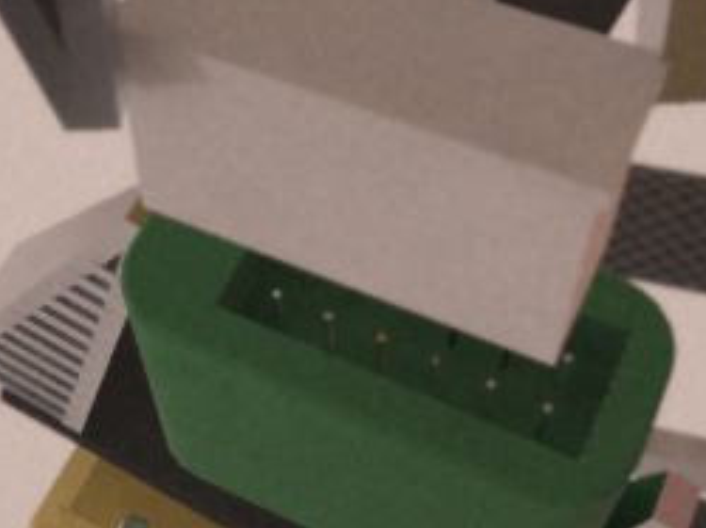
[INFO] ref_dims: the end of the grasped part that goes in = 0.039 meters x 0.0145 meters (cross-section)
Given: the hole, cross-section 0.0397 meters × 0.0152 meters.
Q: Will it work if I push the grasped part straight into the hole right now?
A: No. Swing the grasped part's back end 8° closer to the camera, pivoting on its leading end. Shift the grasped part 5.4 mm right and 0.8 mm farther from the camera. Then push it straight in.

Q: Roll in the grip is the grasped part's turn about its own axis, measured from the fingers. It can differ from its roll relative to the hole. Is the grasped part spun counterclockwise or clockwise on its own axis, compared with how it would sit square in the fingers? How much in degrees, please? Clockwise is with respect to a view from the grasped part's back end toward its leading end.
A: 28° clockwise

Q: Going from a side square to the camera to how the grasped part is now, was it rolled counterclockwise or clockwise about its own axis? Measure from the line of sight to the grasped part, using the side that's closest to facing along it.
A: Clockwise

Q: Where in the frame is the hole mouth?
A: x=420, y=318

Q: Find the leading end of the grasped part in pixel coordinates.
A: x=371, y=225

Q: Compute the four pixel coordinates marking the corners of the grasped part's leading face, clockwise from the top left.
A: x=218, y=105, x=607, y=242, x=553, y=367, x=142, y=208

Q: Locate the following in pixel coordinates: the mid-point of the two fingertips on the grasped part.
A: x=383, y=99

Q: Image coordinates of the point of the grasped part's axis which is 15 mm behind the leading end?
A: x=378, y=107

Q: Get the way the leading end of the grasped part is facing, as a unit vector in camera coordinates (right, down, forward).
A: [0.02, 0.64, 0.77]

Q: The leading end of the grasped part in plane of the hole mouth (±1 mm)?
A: No

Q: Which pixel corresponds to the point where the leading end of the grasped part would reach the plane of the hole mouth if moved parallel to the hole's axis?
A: x=366, y=320

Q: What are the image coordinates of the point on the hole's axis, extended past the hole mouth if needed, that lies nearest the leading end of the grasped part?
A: x=432, y=222

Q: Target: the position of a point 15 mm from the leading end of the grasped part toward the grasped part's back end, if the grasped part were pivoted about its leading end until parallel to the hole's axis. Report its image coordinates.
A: x=376, y=127
